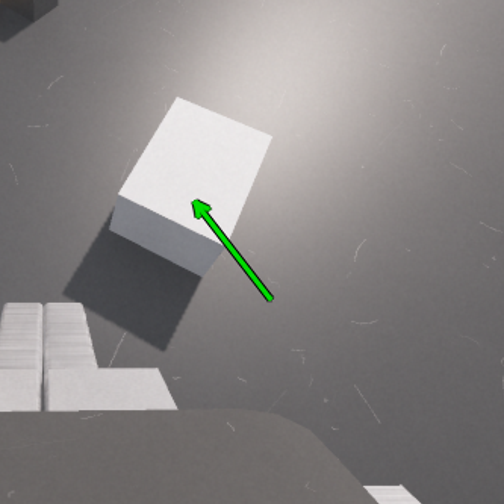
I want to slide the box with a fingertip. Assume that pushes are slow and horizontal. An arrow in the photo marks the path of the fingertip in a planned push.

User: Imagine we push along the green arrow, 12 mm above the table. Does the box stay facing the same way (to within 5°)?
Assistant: No
